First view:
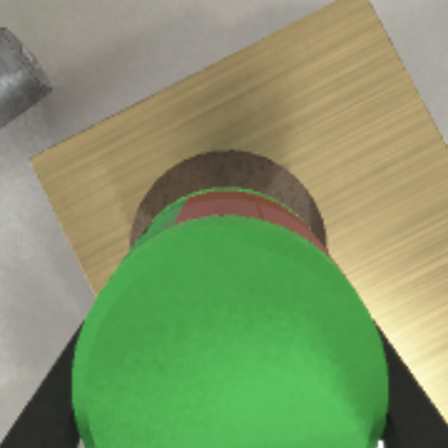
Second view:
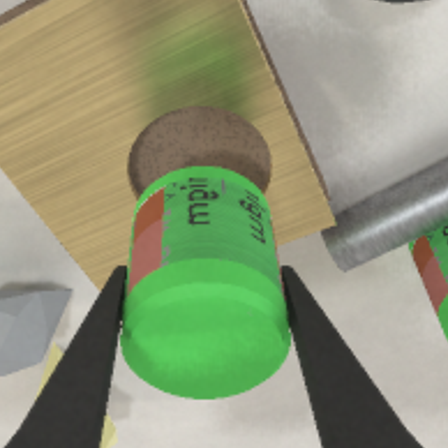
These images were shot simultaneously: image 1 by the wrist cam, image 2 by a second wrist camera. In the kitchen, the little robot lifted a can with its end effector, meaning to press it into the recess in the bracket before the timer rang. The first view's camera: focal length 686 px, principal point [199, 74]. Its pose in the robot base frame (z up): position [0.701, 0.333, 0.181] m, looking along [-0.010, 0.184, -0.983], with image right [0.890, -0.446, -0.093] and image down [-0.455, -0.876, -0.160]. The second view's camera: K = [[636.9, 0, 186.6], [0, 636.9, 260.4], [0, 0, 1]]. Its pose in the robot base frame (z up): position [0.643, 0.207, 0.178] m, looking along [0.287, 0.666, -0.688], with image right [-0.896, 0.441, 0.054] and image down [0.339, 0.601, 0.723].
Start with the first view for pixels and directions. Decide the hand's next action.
It's lined up and straight, so guide it straight in.
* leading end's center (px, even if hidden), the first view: [227, 288]
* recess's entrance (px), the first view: [228, 249]
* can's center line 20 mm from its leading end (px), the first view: [228, 320]
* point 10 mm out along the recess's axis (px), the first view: [228, 258]
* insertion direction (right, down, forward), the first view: [0.04, 0.06, 1.00]
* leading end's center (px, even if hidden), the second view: [201, 220]
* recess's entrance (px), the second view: [199, 172]
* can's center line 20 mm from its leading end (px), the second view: [203, 268]
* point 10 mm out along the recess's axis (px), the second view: [200, 190]
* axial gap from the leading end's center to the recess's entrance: 27.5 mm
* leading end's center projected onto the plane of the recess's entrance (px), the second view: [199, 167]
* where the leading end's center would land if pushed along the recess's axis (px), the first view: [227, 258]
